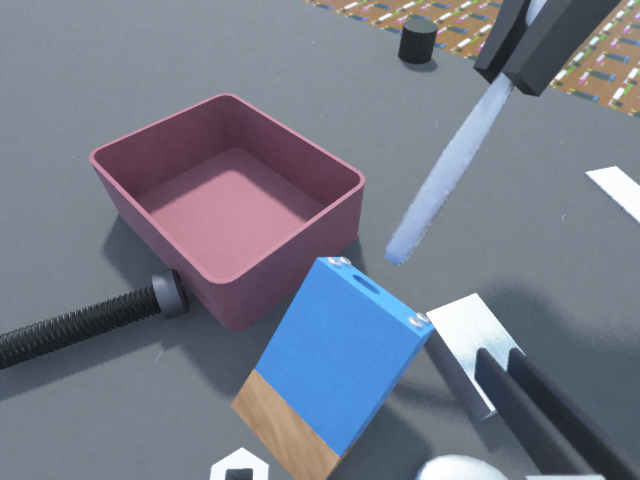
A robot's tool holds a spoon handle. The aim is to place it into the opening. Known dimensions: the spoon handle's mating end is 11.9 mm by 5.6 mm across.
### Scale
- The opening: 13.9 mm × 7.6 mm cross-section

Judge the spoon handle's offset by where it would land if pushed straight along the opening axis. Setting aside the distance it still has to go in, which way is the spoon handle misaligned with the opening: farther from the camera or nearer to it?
Farther

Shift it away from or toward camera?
Toward

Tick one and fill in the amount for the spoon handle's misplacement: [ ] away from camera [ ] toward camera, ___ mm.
Away from camera, 12.6 mm

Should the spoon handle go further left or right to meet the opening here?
left

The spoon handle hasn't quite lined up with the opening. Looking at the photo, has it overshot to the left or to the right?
It has overshot to the right.

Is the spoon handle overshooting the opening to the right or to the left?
right

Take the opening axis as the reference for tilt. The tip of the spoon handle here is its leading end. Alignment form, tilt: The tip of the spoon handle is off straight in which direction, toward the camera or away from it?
The tip is off straight by 3° away from the camera.

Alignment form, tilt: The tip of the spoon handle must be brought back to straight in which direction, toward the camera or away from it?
The tip must be brought back 3° toward the camera.
